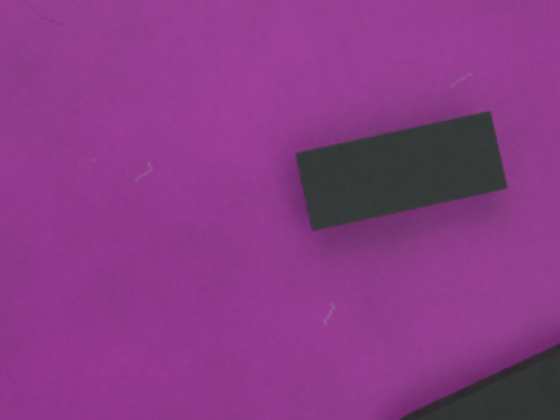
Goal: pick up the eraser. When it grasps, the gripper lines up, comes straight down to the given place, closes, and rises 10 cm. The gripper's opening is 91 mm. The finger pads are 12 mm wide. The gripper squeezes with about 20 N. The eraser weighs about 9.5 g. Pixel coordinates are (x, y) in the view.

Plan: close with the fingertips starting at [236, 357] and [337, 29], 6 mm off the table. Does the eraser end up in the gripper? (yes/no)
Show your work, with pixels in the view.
Way in: clear.
The fingers overlap it by 6 mm from their tips.
They meet a corner or a slope.
That's too steep for friction to hold.
Answer: no
